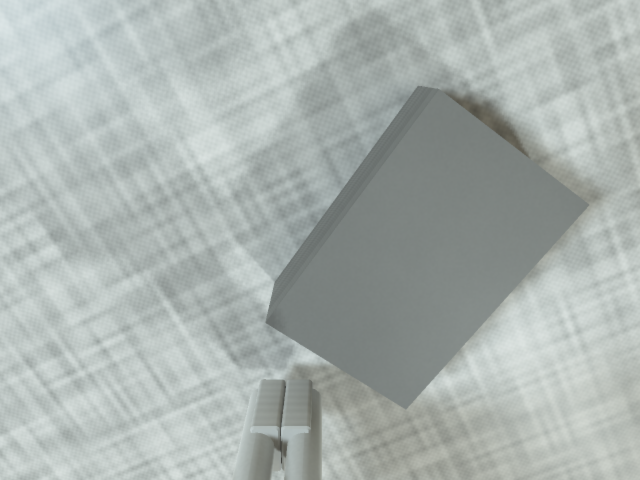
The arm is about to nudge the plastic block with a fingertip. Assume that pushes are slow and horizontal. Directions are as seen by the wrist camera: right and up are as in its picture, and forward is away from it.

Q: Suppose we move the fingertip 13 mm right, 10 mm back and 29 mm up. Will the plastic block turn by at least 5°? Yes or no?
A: Yes

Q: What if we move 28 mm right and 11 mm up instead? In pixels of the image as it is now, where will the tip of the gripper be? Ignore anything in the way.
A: (386, 358)

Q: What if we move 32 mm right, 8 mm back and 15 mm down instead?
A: (406, 466)

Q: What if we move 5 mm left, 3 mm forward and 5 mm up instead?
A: (269, 377)

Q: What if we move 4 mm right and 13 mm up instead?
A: (300, 352)

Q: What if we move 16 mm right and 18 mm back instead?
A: (346, 422)
